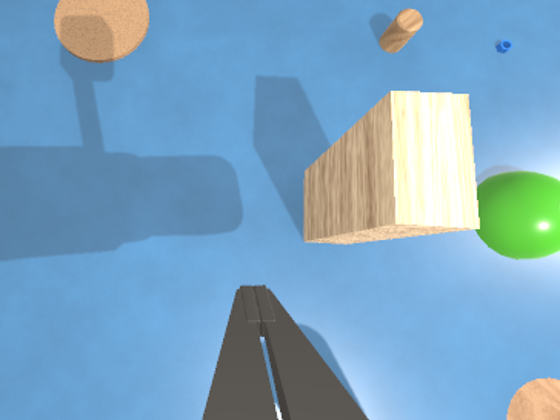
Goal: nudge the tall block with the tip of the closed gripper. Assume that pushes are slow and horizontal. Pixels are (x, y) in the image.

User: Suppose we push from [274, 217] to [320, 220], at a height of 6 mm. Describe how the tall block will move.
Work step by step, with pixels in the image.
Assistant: In the image, it goes mostly right.
The center of mass is at [361, 190]. Projected to the push's height, it's at [327, 205].
The push's line passes below the center of mass.
Pushing right, below the center of mass, turns it counterclockwise.
Answer: It slides, and turns counterclockwise by about 35° (seen from above).
